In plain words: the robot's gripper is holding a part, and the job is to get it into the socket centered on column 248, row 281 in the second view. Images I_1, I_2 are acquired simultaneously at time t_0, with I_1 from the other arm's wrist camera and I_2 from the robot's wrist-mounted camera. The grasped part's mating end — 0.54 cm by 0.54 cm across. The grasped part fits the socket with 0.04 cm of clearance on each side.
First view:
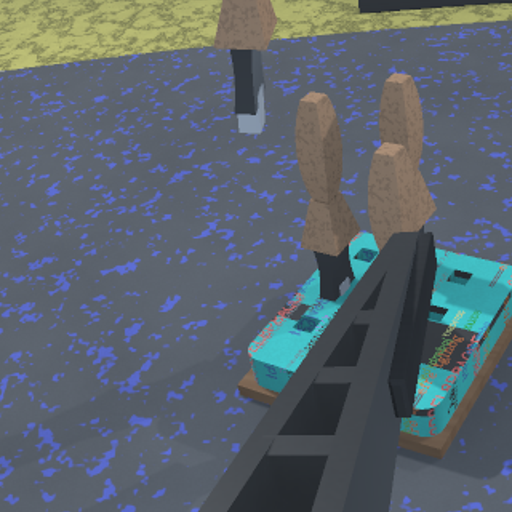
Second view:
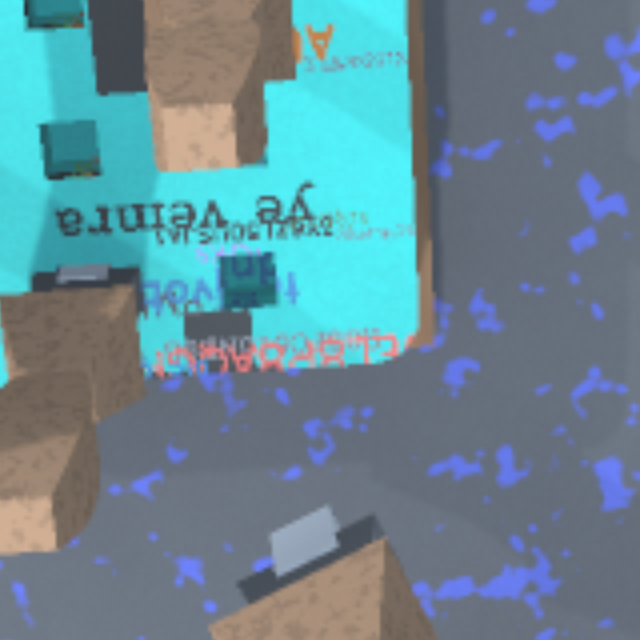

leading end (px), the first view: (252, 127)
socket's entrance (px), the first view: (307, 324)
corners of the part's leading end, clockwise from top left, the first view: (243, 120), (265, 121), (261, 134), (239, 133)
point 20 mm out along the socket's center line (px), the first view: (297, 267)
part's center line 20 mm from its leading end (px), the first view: (247, 55)
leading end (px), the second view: (313, 546)
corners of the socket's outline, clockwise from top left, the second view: (218, 256), (274, 252), (278, 305), (222, 309)
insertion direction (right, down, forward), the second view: [0.01, -0.46, 0.89]
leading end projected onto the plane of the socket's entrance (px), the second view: (309, 295)
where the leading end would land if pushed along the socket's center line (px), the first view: (288, 336)

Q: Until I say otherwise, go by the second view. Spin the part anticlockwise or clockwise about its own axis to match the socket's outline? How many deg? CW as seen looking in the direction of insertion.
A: 23° clockwise

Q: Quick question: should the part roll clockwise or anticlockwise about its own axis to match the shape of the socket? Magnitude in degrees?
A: 23° clockwise

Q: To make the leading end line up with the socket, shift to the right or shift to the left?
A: left

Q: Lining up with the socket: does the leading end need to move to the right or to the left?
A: left

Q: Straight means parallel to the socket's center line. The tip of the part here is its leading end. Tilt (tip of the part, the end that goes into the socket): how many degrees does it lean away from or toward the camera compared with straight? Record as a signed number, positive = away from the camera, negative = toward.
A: 8°

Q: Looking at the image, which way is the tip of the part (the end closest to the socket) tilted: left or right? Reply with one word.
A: left

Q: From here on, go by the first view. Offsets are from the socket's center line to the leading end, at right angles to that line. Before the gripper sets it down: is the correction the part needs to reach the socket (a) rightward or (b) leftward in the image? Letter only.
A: a

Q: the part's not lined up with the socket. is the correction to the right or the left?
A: to the right
